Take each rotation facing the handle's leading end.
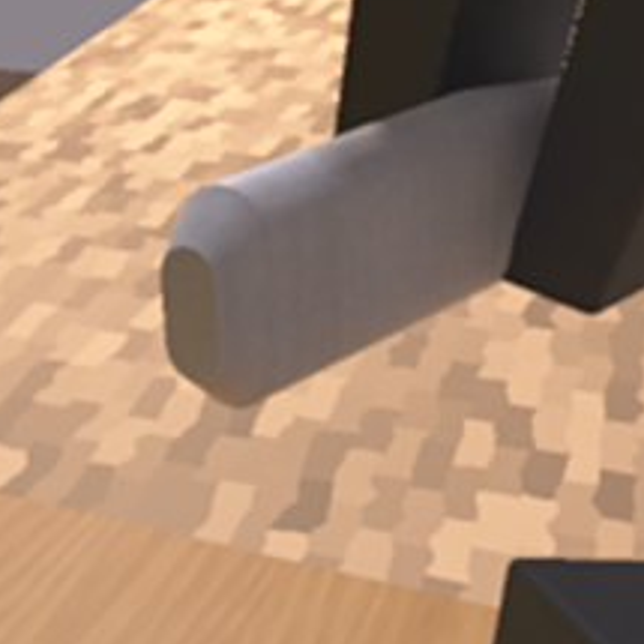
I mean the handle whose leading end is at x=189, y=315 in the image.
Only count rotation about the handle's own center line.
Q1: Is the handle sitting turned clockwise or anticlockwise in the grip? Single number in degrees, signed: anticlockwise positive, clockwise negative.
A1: 16
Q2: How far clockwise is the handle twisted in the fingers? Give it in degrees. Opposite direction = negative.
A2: -16
